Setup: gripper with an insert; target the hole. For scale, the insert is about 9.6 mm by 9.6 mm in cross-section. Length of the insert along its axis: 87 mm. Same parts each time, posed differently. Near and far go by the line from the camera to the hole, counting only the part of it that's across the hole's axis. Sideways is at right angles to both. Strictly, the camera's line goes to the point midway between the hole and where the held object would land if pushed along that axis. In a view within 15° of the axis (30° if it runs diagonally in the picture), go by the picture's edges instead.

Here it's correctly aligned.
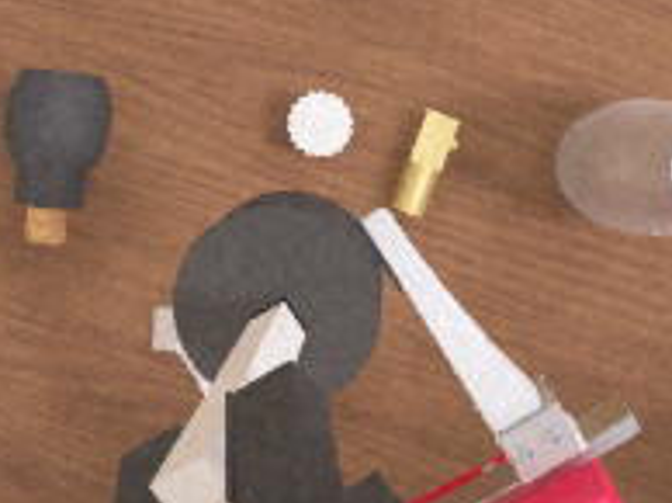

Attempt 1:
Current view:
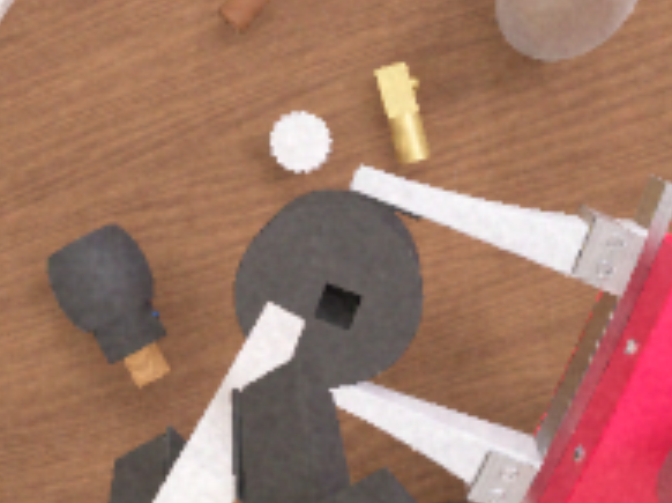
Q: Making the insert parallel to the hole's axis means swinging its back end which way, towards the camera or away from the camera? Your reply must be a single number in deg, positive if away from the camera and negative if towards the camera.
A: 0.8
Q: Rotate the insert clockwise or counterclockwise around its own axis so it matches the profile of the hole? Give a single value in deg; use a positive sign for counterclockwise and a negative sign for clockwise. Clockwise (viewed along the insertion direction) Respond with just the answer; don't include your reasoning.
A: 8.0
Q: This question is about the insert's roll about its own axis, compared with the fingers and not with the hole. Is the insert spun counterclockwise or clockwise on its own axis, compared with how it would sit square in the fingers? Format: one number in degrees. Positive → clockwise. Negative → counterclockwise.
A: -28.2

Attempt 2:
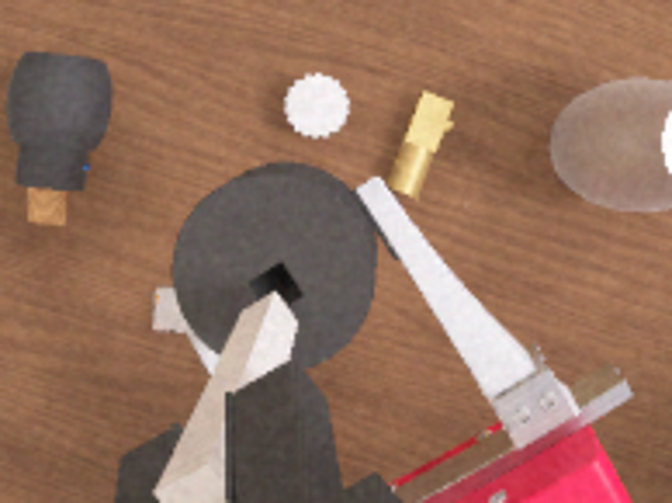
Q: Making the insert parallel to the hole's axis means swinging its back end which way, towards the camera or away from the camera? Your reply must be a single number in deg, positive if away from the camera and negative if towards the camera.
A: -1.4
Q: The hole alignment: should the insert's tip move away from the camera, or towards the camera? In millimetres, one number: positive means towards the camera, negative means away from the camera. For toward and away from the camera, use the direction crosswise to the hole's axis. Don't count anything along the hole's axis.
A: 4.1
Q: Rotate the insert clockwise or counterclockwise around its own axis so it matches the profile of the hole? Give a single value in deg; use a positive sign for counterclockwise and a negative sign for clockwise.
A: 0.2
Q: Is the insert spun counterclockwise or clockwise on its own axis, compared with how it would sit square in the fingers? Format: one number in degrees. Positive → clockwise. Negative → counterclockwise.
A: 0.0

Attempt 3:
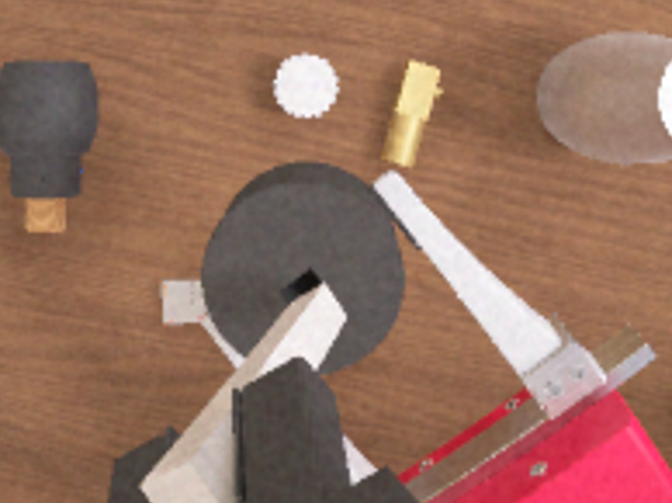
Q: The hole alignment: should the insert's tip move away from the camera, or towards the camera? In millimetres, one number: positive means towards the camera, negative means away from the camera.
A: -1.1
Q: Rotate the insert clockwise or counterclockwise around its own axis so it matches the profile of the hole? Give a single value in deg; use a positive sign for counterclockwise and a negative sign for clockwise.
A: 5.1
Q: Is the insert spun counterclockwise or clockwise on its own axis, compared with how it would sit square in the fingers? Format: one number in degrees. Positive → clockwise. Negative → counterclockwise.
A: 0.5

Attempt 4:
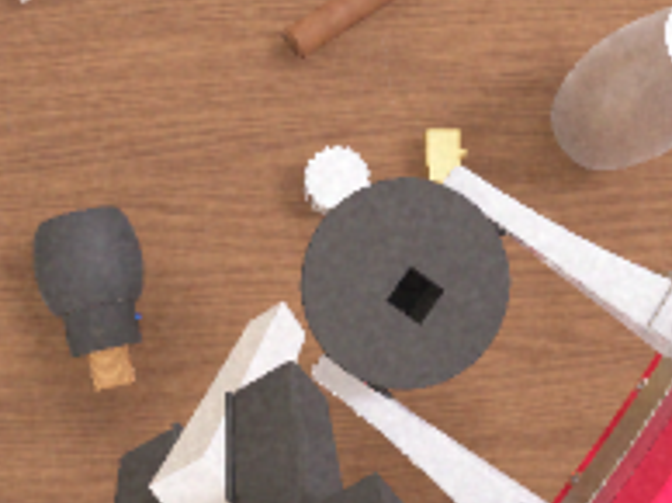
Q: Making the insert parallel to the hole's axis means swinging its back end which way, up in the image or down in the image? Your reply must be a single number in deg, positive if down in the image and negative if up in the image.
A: -10.3
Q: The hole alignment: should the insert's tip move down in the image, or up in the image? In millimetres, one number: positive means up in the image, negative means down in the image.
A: 7.6
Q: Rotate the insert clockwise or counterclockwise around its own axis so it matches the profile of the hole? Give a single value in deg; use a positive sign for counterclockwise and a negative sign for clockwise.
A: 21.9
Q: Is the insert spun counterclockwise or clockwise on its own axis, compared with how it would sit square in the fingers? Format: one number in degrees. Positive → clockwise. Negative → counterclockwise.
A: 0.0
